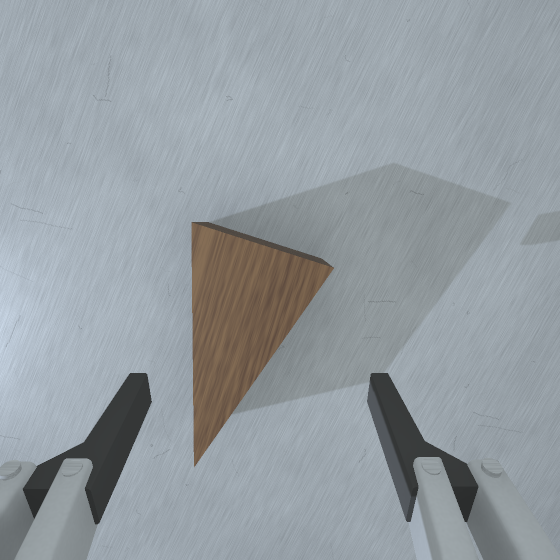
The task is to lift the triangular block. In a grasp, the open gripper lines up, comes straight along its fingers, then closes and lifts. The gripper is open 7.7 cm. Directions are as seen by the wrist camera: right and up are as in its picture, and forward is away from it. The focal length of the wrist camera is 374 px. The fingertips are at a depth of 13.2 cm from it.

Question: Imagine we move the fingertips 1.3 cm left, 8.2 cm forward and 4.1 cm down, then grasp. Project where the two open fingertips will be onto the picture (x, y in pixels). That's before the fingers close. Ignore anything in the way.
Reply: (176, 419) and (311, 418)

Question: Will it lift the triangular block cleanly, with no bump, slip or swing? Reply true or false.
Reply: true
